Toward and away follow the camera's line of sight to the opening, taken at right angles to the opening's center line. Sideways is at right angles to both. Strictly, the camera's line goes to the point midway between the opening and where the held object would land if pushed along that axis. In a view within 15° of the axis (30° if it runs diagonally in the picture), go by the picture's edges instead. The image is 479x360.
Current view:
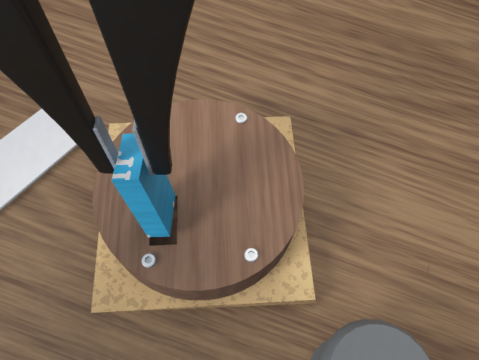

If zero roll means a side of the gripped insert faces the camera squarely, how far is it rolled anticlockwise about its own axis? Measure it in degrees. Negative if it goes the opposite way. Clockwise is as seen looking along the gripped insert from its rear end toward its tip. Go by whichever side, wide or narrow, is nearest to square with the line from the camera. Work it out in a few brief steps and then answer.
Across its tip, its midline runs from (151, 215) to (172, 215)
Square to the camera, that would run from (152, 220) to (172, 210)
So it's rolled about 31° clockwise
Final answer: -31

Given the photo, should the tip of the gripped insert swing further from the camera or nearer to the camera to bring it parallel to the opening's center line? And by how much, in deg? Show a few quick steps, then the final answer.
If it were straight, the gripped insert would be seen about 23° from end-on
It's seen about 34° from end-on
Its rear end leans 34 - 23 = 11° further from the camera, so its tip points nearer to the camera
Final answer: Further, 11°

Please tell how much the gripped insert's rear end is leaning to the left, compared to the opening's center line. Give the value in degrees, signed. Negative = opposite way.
3

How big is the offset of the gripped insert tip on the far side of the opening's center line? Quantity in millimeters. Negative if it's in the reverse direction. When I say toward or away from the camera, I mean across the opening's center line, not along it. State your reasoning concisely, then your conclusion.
Tip at (162, 215), opening at (163, 220)
Gap along the axis ≈ 4.3 mm
Pushed straight in, it lands at (163, 218)
Its miss has a component of 1.1 px further from the camera
Scale that way ≈ 2.02 px/mm
Offset = 1.1 / 2.02 = 0.5 mm
Final answer: 0.5

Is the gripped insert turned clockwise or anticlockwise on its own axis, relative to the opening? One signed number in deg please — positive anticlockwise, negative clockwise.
-4

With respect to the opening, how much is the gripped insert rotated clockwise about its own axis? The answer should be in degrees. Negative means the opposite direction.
4

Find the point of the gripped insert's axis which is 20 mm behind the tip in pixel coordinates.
(149, 191)

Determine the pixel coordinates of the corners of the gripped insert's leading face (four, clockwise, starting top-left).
(154, 195), (175, 195), (170, 236), (148, 237)

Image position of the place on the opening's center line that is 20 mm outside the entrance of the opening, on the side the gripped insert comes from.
(156, 202)

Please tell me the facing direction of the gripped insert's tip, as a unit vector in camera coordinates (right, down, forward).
[0.11, 0.56, 0.82]

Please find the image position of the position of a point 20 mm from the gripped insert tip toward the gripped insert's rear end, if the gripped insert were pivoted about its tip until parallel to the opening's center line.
(154, 197)
